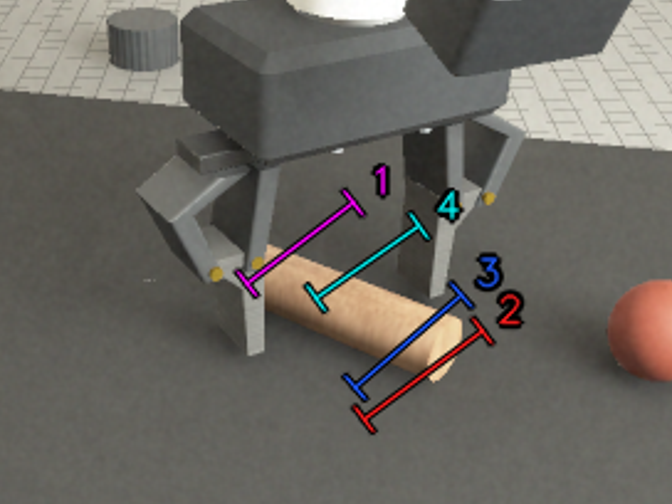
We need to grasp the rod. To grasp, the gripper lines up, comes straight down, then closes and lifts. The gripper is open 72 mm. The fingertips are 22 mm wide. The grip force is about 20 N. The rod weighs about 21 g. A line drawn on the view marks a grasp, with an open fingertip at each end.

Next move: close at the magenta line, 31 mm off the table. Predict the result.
The fingers miss it, and close on air.
